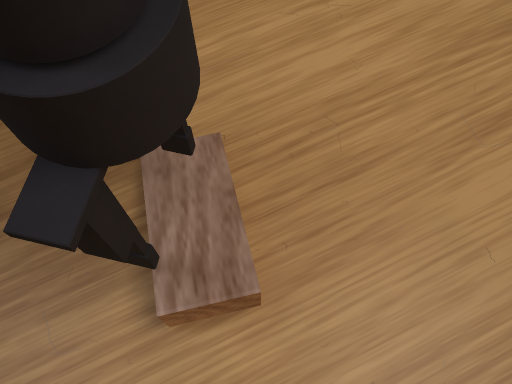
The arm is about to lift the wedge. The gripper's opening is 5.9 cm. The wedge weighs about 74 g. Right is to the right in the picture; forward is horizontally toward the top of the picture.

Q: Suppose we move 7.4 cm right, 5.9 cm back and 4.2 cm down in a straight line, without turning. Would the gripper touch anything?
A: Yes
